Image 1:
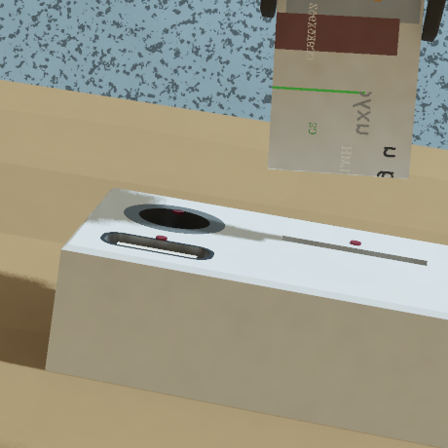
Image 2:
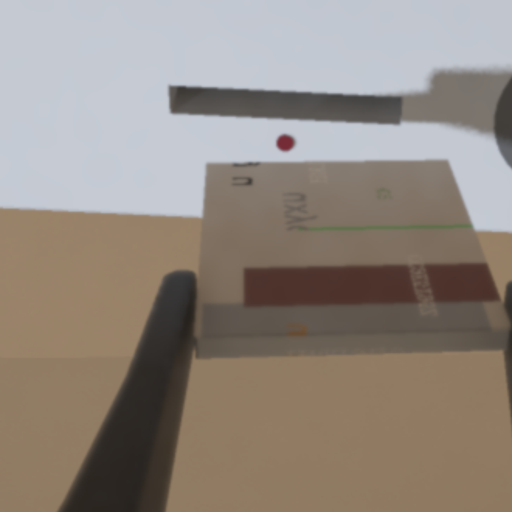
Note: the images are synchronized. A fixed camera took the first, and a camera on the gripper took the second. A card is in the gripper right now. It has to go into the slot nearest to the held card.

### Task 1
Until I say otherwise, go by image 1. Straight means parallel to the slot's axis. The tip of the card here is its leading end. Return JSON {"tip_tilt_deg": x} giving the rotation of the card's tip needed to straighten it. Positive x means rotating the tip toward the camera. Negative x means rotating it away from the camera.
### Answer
{"tip_tilt_deg": 7}
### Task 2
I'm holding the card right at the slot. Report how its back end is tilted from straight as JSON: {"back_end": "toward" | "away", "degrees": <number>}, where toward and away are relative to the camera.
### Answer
{"back_end": "toward", "degrees": 7}
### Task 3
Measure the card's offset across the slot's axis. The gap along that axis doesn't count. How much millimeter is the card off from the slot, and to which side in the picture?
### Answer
5 mm to the left
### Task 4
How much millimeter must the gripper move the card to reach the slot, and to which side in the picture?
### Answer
5 mm to the right
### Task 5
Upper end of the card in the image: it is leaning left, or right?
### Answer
left
